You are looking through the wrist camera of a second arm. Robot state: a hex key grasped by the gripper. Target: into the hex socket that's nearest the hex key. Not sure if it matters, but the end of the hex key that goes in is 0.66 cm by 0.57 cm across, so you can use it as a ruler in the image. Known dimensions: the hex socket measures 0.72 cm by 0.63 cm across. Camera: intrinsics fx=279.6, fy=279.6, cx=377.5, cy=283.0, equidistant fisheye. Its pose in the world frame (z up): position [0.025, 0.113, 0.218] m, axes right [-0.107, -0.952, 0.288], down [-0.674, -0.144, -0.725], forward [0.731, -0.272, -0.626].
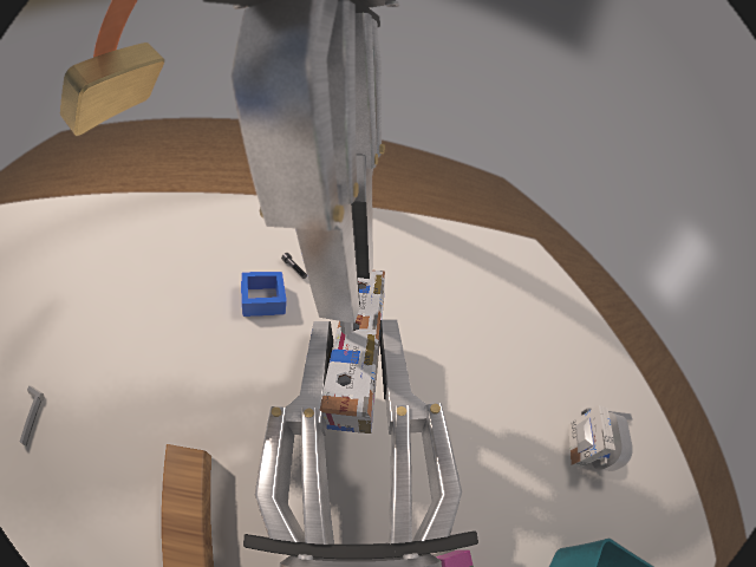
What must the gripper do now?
Roll the hex key 7° counterclockwise, as seen from its tail end. Shift the hex key 4 mm right and 6 mm to the far side. Then guide it straight in.
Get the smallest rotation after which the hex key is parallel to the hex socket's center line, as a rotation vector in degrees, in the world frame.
[0, 0, 0]
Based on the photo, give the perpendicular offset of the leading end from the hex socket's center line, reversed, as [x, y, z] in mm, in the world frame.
[6.3, -3.5, 0.7]
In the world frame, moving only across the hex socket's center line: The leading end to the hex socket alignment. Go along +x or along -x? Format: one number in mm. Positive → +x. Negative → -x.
+6
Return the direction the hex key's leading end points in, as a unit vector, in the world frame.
[-0.04, -0.28, -0.96]
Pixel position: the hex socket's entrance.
(353, 325)
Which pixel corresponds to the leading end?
(347, 330)
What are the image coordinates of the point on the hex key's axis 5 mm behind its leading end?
(346, 324)
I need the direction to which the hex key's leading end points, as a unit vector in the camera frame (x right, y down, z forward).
[-0.01, 0.76, 0.65]
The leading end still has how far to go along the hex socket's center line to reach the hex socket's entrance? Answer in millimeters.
3 mm
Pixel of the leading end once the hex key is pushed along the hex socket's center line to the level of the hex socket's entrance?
(347, 334)
